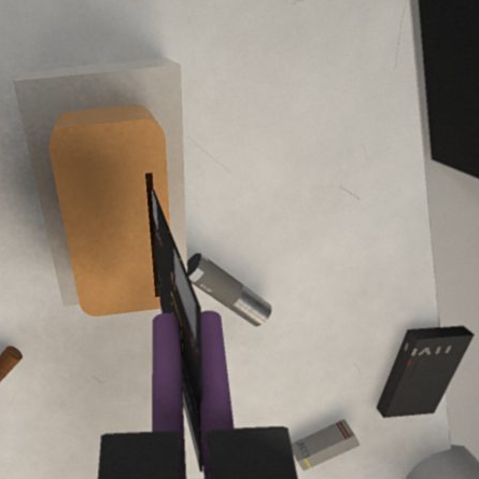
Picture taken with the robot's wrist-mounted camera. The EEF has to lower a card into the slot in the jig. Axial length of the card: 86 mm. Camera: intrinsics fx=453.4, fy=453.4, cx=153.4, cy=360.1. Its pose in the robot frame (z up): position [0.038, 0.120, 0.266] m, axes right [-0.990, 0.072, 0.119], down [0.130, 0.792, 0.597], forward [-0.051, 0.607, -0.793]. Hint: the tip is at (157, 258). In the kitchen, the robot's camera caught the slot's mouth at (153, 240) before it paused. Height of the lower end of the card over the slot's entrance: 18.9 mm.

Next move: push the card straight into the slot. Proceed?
Yes. It's lined up and straight, so push it straight in.
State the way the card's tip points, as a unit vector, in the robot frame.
[0.00, 0.00, -1.00]
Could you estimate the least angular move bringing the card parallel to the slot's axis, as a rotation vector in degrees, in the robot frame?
[0, 0, 0]
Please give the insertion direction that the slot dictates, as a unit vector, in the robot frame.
[0.00, 0.00, -1.00]
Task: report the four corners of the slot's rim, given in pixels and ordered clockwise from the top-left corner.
(145, 173), (152, 172), (161, 296), (155, 297)
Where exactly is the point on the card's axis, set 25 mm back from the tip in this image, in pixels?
(166, 287)
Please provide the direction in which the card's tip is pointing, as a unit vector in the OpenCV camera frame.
[-0.12, -0.59, 0.80]
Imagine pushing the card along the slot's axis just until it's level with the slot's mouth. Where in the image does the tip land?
(152, 240)
